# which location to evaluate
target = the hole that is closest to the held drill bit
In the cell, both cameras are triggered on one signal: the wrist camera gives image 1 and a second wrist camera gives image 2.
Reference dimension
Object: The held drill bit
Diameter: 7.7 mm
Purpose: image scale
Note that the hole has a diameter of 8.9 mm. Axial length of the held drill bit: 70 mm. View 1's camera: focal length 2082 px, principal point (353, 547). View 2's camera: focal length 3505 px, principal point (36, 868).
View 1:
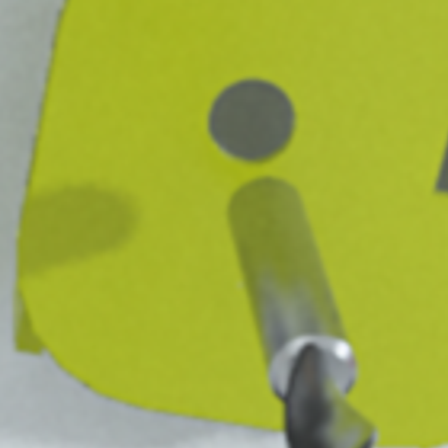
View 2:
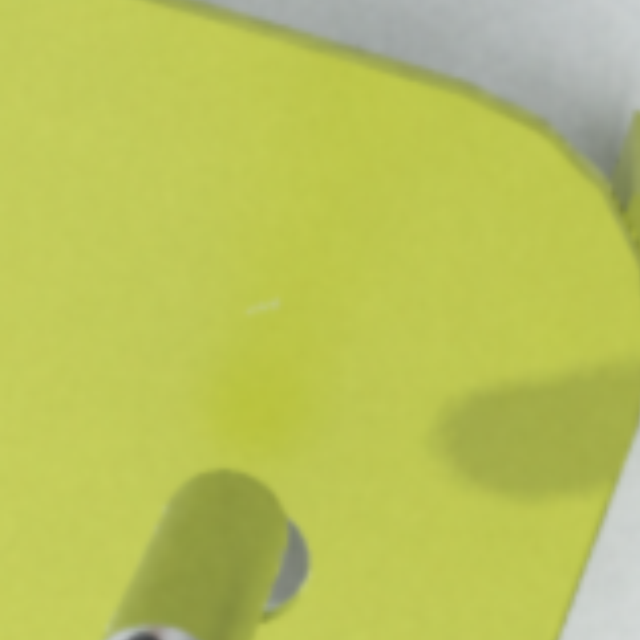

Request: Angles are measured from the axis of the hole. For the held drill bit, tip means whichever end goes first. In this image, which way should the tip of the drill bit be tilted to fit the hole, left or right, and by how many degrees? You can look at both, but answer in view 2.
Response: Left, 3 degrees
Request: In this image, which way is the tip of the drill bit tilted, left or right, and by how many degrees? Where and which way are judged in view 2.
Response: Right, 3 degrees
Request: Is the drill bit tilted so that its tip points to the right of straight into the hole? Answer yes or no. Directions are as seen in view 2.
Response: yes
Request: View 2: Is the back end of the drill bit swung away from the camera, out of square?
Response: No
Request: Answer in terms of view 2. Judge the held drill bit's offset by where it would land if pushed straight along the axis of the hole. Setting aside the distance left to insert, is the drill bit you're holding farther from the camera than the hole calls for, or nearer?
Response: Nearer
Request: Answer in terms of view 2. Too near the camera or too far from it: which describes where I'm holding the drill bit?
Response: Too near the camera.
